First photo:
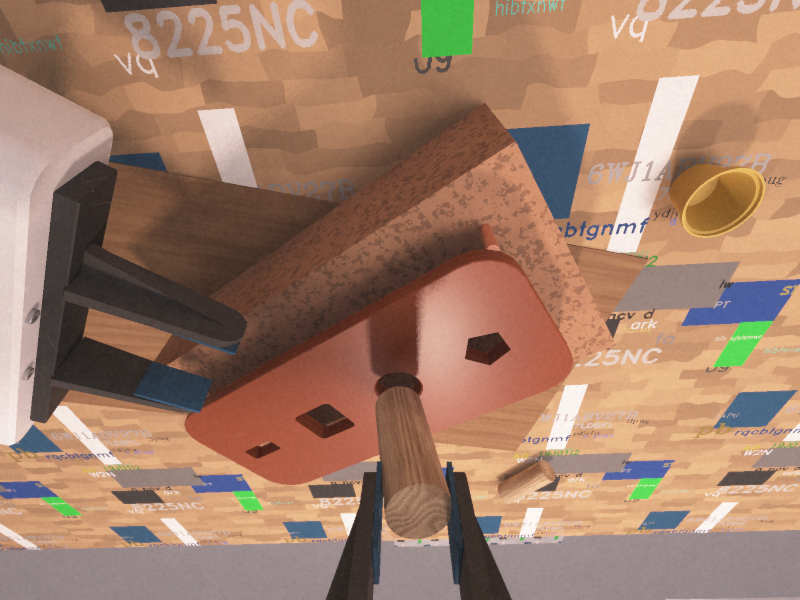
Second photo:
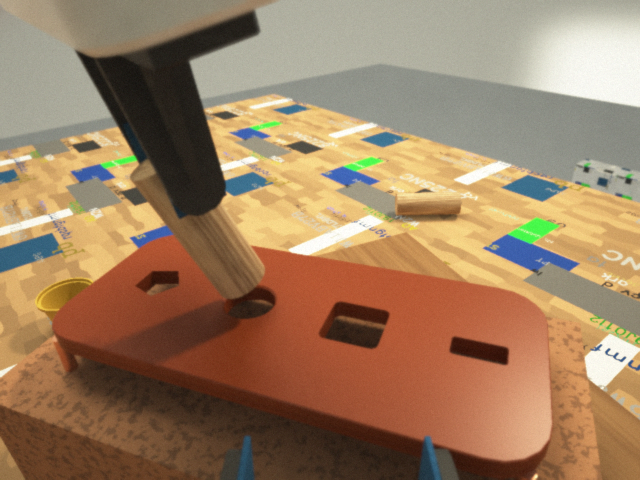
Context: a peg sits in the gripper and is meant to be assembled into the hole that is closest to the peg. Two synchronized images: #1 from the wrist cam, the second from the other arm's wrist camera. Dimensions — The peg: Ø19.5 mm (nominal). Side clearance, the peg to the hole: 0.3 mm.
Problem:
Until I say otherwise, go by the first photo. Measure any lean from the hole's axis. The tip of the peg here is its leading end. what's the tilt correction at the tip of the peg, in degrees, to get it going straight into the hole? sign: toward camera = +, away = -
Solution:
+22°

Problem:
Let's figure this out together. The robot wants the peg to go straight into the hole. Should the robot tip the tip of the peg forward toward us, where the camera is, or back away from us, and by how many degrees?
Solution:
Forward toward us, 22 degrees.

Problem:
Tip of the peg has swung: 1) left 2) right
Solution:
1

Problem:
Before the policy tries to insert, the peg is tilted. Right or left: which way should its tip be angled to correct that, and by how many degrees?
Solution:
Right, 6 degrees

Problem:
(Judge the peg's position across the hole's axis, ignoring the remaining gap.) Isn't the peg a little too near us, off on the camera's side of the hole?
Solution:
Yes

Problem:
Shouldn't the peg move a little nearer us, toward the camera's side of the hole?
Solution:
No
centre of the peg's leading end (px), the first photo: (398, 407)
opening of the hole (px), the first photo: (398, 388)
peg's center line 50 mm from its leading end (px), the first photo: (417, 500)
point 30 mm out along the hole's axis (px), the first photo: (398, 451)
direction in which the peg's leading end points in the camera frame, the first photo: [-0.11, -0.28, 0.95]
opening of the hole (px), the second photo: (249, 301)
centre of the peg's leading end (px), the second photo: (241, 279)
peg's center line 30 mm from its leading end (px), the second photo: (198, 219)
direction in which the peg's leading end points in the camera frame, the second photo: [0.40, 0.73, 0.56]
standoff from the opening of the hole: 11 mm
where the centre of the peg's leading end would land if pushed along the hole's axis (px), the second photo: (245, 302)
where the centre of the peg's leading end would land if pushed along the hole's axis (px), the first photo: (398, 386)

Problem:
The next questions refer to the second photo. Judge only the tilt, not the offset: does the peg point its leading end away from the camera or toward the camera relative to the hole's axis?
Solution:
away

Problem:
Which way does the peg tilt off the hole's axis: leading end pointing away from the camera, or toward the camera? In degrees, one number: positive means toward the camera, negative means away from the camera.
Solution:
-2
